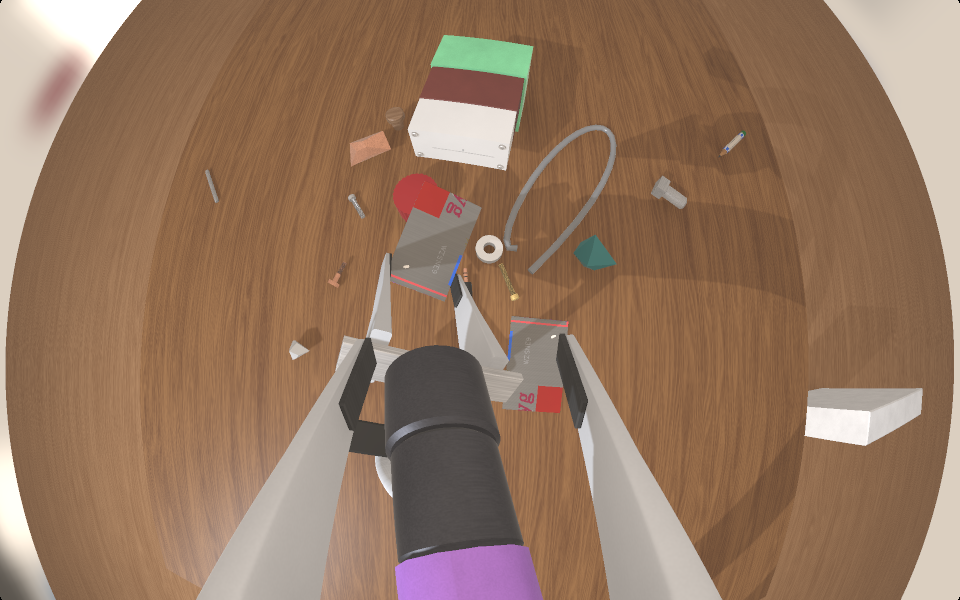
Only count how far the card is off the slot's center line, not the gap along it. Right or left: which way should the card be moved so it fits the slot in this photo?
left

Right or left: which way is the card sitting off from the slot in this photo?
right

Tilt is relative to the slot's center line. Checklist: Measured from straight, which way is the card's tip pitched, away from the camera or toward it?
The tip is pitched 10° toward the camera.

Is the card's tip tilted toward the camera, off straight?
Yes.

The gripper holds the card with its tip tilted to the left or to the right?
The tip is tilted to the right.

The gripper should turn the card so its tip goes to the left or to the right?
So the tip goes to the left.

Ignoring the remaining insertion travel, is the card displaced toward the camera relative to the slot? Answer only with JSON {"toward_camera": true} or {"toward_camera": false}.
{"toward_camera": false}

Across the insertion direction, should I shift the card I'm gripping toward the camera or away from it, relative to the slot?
I should shift it toward the camera.

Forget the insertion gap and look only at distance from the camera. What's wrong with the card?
Too far from the camera.
